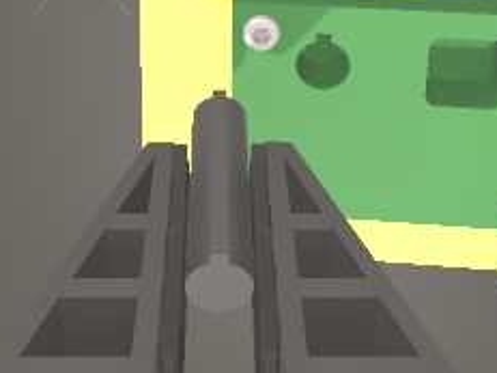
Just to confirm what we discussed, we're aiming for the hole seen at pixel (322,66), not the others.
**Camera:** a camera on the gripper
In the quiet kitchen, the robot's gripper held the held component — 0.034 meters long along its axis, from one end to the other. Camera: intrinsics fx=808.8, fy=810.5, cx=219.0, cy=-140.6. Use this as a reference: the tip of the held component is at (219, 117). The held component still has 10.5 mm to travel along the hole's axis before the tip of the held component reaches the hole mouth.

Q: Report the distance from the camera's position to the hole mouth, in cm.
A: 15.6 cm
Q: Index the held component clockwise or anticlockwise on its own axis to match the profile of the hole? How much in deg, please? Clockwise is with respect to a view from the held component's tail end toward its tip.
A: 0°
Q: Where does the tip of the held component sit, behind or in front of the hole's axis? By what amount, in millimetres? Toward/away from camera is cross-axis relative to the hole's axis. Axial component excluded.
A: 5.8 mm behind
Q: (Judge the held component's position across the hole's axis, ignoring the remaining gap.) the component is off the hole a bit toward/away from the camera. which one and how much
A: away, 5.8 mm
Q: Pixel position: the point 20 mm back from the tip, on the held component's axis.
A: (219, 208)
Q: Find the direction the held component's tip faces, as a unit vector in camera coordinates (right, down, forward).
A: [0.00, -0.41, 0.91]
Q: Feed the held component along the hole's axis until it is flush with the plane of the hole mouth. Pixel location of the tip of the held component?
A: (224, 85)
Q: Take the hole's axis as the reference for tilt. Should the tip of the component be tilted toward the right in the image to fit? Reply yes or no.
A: yes
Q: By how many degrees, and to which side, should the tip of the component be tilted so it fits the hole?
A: 6° to the right
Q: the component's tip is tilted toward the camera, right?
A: yes
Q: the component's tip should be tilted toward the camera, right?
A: no
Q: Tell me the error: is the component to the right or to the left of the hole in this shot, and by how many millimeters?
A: To the left, 18.0 millimeters
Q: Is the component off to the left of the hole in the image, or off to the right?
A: It's off to the left.
